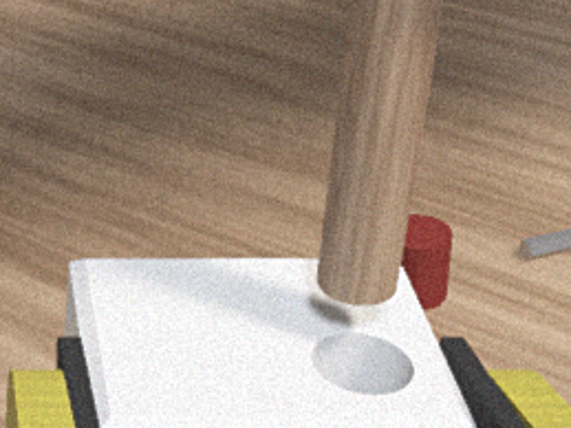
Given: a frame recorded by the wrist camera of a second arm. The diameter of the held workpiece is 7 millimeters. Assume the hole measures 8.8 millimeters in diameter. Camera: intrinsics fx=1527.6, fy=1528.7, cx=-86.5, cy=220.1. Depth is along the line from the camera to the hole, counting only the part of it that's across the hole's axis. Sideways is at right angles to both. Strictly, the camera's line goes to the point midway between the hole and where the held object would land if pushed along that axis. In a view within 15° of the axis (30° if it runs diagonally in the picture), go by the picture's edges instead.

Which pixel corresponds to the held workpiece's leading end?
(356, 282)
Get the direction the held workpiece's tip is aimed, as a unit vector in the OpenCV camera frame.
[0.04, 0.84, 0.55]
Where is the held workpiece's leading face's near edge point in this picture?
(351, 304)
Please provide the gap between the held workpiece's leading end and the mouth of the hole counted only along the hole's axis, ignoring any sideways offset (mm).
5.3 mm
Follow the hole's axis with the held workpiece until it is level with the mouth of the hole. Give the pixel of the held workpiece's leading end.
(347, 330)
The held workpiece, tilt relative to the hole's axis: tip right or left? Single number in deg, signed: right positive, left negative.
2
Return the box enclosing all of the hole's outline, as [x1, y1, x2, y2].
[311, 332, 414, 395]
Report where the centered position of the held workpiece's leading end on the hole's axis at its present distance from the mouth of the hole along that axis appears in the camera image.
(372, 314)
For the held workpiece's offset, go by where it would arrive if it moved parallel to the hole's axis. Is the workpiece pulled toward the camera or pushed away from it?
pushed
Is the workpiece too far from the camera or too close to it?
Too far from the camera, by 4.3 mm.
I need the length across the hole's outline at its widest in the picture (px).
105 px
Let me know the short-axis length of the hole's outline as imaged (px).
60 px
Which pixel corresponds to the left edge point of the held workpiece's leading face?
(316, 276)
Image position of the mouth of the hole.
(362, 363)
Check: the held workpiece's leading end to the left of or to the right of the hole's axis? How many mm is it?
Left, 1.8 mm
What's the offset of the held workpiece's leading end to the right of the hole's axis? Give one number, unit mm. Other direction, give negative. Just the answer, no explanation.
-1.8
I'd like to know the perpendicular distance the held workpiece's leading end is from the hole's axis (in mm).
4.7 mm
